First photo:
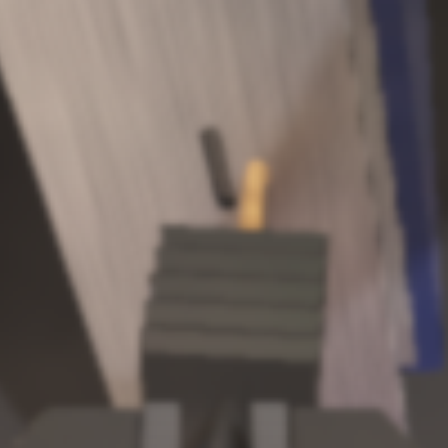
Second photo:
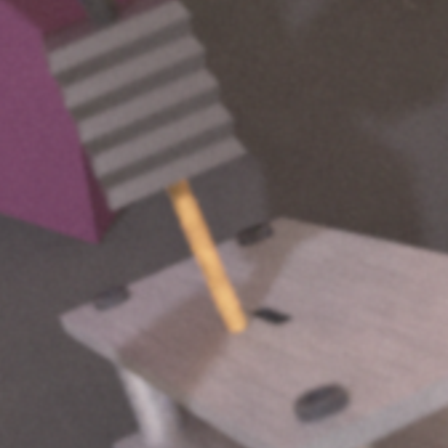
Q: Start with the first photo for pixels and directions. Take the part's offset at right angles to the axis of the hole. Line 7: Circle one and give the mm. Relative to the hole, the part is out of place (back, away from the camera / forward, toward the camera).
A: Back, away from the camera, 2.3 mm

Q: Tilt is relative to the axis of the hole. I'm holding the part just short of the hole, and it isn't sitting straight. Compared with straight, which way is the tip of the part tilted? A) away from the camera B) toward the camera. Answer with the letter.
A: A

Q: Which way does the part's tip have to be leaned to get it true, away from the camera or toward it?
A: Toward

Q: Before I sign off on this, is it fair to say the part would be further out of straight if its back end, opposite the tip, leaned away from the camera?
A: No

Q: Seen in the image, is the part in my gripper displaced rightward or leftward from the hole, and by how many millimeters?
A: Rightward, 3.7 mm

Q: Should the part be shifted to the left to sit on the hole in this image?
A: Yes

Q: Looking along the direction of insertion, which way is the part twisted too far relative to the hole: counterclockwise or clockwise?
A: clockwise
